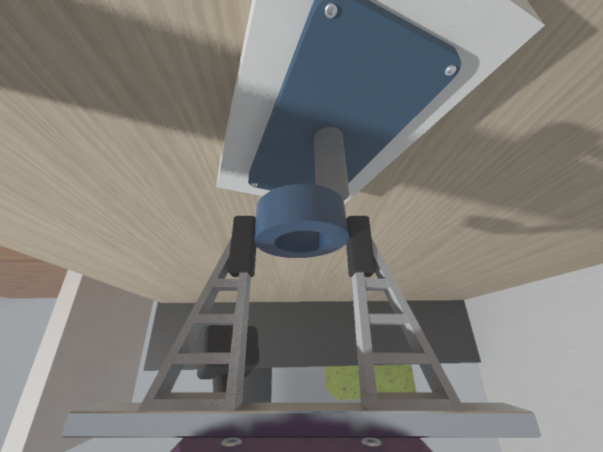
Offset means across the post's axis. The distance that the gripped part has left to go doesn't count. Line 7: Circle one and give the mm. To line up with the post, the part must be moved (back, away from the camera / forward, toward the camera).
Back, away from the camera, 27.9 mm

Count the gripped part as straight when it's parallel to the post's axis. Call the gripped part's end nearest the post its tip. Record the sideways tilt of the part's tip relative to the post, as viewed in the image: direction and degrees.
Left, 2°

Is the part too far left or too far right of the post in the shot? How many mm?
Left, 14.8 mm
